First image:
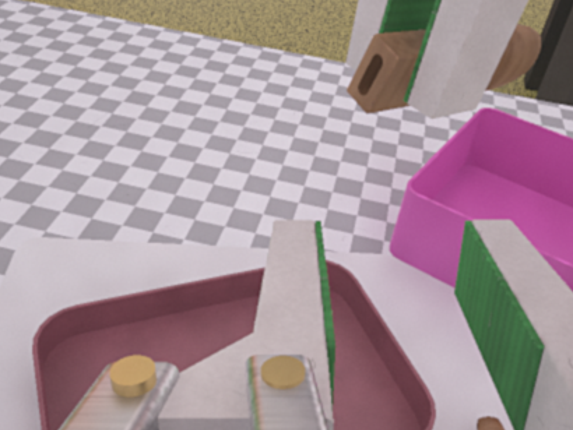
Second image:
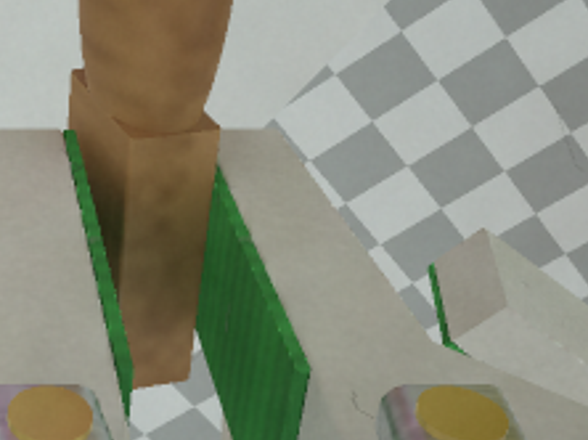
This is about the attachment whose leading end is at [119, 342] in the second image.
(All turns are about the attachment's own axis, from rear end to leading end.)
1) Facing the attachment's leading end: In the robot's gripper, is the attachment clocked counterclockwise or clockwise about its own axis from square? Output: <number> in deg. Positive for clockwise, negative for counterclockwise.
14
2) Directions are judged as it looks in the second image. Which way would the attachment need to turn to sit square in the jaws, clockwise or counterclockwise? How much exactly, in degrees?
14° clockwise
